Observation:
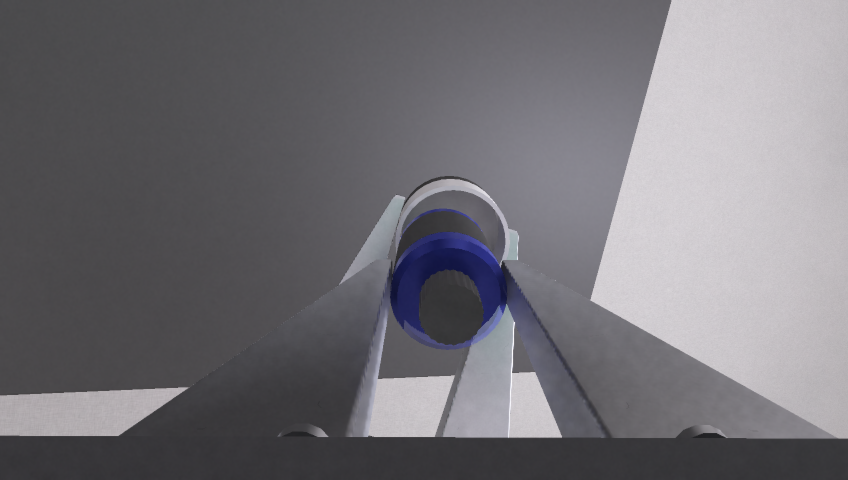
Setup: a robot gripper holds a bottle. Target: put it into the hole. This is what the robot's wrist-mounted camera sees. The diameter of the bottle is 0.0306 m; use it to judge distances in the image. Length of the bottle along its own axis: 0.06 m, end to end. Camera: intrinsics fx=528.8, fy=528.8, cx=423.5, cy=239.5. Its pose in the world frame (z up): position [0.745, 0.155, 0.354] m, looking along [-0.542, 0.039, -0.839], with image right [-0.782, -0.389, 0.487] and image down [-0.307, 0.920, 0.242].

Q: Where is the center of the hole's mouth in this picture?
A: x=452, y=242
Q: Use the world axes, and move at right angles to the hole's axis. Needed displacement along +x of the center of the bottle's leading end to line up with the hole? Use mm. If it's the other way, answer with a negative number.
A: -2
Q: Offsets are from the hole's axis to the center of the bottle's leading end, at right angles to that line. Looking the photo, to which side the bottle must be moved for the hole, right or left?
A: Right
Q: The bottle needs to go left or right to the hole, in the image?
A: Right
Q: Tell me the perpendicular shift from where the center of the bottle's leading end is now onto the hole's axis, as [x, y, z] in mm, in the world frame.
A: [-1.7, -3.8, 1.6]
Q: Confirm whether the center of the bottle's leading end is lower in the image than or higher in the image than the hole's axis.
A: Lower
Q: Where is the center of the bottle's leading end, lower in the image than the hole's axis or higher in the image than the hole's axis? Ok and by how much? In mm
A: Lower, 3 mm
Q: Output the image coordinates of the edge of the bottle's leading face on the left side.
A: x=404, y=251
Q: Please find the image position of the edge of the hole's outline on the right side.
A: x=505, y=242
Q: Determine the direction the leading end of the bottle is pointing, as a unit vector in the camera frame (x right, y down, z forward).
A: [0.00, -0.23, 0.97]
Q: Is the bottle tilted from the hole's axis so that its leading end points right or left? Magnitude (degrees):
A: 0.0 degrees
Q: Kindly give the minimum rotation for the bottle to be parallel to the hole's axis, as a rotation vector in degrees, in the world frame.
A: [0, 0, 0]
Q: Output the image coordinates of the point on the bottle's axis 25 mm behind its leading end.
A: x=445, y=271
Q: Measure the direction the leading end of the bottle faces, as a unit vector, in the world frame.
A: [-0.46, -0.17, -0.87]
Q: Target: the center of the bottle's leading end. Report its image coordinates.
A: x=442, y=251
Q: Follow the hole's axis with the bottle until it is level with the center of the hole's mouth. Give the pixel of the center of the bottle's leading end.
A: x=442, y=250
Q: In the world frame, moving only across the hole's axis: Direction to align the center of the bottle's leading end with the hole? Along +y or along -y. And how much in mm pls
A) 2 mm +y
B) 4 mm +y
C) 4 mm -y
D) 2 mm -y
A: C
